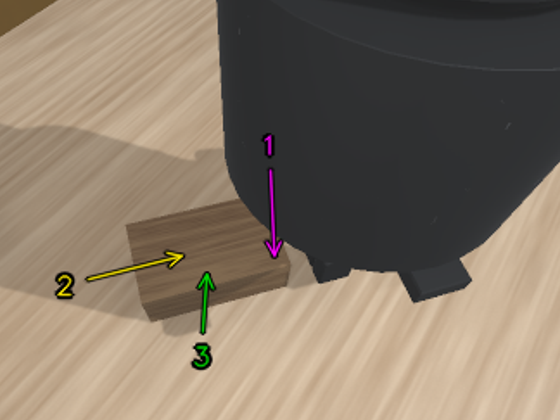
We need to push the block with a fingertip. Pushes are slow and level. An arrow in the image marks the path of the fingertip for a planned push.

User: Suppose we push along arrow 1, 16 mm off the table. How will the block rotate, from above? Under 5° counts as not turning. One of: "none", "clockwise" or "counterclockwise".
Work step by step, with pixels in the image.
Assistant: The push goes from (270, 169) to (274, 255).
In the image, it goes mostly down.
The center of mass is at (208, 256). Projected to the push's height, it's at (207, 249).
The push's line passes right of the center of mass.
Pushing down, right of the center of mass, turns it clockwise.
Answer: clockwise
